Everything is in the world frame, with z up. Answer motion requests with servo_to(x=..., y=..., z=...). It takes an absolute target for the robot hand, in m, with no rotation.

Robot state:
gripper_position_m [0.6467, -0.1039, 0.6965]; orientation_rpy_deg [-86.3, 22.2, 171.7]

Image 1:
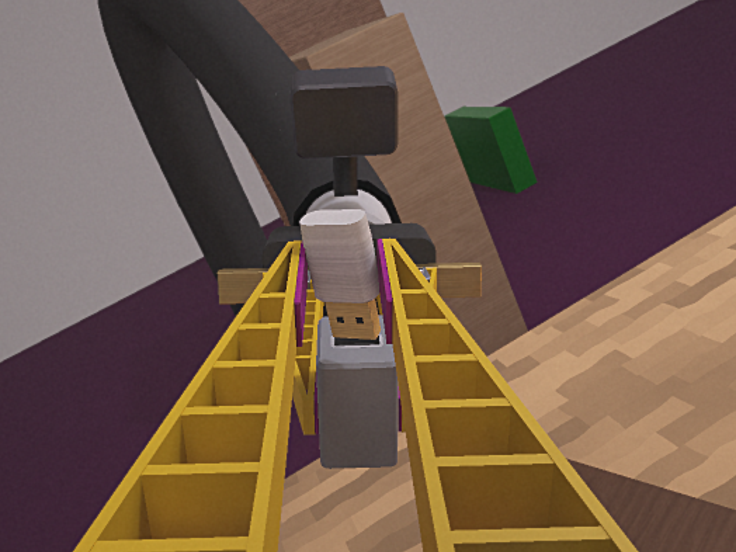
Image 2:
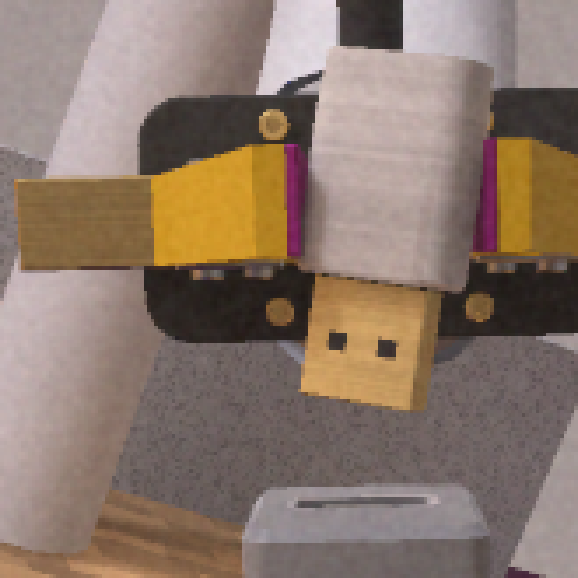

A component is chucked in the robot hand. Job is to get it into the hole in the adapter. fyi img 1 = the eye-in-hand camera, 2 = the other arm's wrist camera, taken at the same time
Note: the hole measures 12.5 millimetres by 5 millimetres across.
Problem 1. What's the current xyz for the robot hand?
[0.6467, -0.1039, 0.6965]

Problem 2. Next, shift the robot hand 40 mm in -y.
servo_to(x=0.6467, y=-0.1439, z=0.6965)
